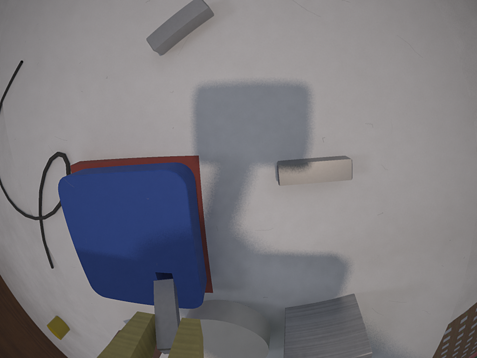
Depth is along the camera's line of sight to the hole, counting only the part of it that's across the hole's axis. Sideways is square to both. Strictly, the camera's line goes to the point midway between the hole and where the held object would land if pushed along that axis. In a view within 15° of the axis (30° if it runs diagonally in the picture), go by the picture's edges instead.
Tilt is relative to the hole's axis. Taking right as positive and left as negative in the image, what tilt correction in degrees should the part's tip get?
21.4°

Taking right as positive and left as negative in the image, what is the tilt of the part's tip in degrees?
-21.4°

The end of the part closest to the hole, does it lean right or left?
It leans left.

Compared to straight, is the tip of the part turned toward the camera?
Yes

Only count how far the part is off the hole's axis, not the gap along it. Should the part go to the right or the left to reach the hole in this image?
The left

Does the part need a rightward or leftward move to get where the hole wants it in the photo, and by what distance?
Leftward, 0.7 mm

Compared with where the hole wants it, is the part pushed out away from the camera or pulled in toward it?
Pulled in

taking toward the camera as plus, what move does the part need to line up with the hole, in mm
-8.5 mm
